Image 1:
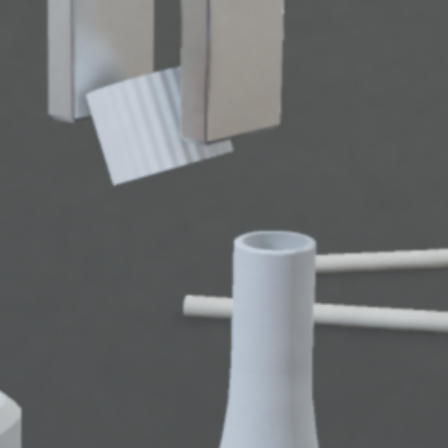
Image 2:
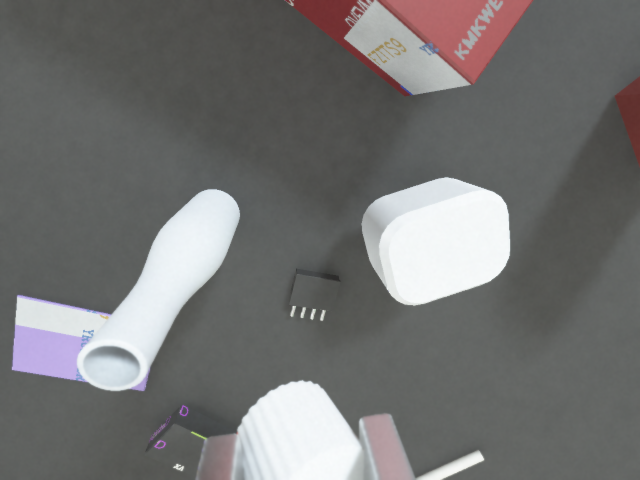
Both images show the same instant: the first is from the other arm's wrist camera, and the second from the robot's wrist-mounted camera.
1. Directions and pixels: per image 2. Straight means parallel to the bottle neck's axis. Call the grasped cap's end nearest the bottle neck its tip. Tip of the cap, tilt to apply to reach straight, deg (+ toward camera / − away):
8°
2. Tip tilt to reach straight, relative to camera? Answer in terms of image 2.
8° toward the camera.
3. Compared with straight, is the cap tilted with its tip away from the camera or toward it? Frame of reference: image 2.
It's tilted with its tip away from the camera.
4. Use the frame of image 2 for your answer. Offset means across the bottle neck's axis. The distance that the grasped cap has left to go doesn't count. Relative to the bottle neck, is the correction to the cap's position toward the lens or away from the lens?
Toward the lens
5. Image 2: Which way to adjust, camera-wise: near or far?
Near.
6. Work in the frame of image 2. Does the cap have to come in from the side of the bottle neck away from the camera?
Yes
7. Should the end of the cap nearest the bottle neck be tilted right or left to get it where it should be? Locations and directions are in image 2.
right
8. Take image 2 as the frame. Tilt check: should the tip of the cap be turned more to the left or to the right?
right
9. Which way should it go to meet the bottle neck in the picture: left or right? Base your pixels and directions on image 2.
Left
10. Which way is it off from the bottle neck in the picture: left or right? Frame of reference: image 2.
Right
